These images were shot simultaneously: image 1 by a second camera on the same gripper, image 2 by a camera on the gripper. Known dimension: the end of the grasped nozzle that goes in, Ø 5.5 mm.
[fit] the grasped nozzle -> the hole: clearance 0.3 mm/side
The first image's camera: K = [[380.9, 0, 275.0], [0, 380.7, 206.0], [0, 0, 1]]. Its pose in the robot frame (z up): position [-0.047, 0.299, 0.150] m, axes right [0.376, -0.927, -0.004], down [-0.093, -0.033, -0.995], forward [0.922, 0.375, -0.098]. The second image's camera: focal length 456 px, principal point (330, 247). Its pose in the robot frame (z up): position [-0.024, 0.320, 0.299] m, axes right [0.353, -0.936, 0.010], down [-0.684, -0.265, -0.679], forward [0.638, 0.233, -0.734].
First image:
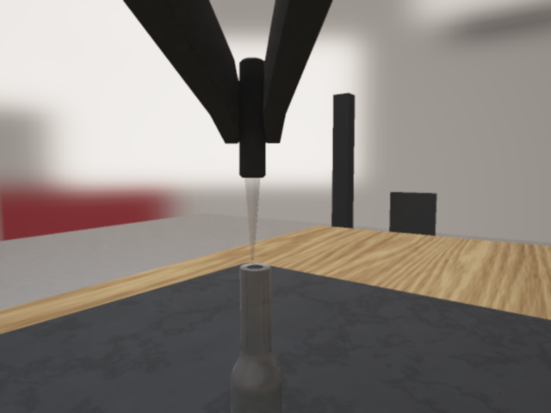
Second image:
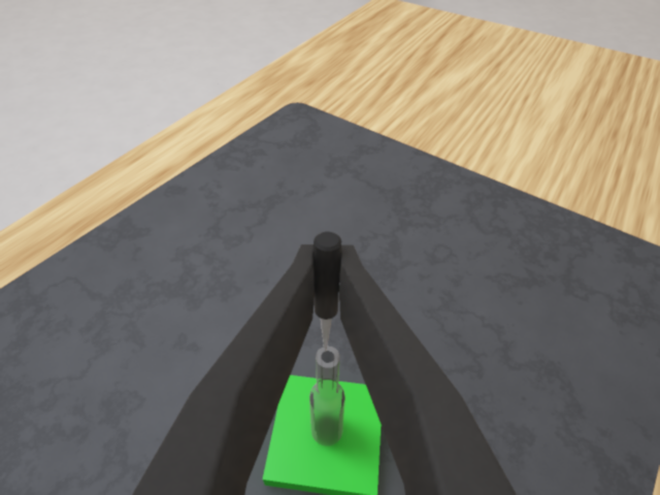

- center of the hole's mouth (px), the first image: (255, 266)
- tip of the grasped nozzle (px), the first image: (252, 259)
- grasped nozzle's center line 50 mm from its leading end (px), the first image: (252, 117)
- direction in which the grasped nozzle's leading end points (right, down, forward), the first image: [-0.01, 1.00, 0.06]
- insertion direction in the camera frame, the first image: [0.00, 1.00, 0.10]
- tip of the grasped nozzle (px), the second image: (325, 350)
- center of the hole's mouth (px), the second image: (327, 356)
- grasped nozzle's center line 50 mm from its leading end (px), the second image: (326, 276)
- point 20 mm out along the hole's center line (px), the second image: (328, 332)
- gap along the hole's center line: 2 mm
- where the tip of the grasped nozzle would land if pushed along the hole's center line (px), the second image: (325, 352)
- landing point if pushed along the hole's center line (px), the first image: (252, 265)

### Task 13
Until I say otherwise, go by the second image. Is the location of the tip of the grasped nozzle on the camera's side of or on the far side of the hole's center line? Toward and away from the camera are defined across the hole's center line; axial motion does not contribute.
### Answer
far side

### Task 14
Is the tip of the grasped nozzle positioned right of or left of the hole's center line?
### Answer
left

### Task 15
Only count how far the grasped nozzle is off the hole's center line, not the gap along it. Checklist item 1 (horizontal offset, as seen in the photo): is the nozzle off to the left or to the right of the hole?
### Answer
Left

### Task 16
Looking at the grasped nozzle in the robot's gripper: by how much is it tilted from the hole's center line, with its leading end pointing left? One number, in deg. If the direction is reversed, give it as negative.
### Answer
+1

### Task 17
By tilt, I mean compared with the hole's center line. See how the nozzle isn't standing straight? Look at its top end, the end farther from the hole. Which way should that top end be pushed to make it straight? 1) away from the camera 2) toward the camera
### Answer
2

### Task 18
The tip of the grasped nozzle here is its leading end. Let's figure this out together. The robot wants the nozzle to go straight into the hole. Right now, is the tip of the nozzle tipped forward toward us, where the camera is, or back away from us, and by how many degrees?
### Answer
Forward toward us, 2 degrees.
